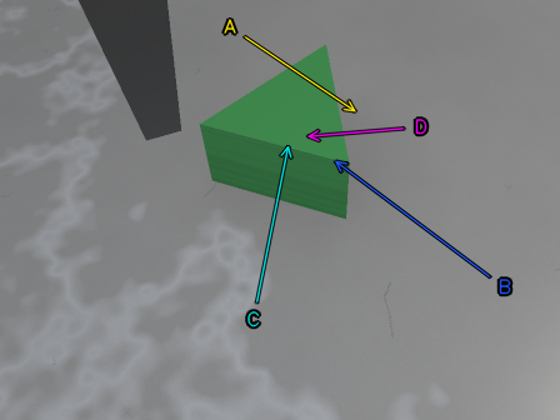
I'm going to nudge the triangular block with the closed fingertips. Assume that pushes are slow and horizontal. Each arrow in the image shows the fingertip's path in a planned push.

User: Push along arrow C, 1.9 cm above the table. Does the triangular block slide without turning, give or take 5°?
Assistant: Yes
